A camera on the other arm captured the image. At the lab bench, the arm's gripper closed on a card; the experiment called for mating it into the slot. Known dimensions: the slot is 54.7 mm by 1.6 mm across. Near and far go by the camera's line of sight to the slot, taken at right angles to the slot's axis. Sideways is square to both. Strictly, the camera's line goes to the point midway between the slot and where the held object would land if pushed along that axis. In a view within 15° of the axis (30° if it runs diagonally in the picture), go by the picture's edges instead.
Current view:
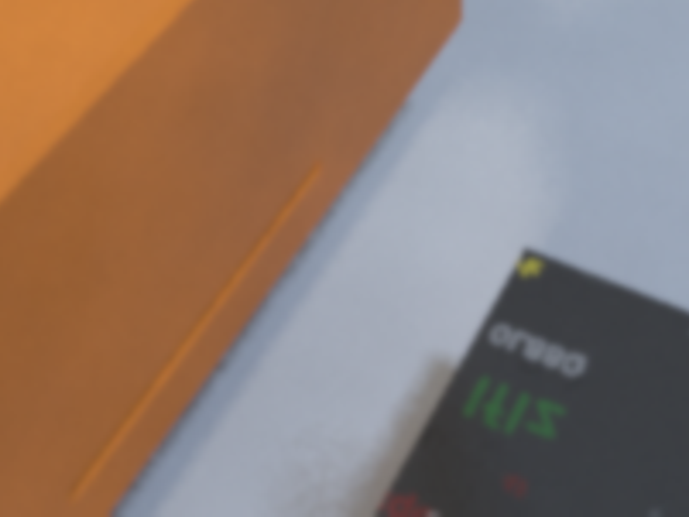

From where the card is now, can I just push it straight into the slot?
Yes. It's lined up and straight, so slide it straight in.
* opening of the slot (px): (208, 313)
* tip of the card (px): (431, 413)
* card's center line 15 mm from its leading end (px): (558, 468)
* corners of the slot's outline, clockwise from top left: (316, 165), (316, 174), (76, 496), (76, 486)
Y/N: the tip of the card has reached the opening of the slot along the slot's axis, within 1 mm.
no
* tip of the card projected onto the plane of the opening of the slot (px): (207, 314)
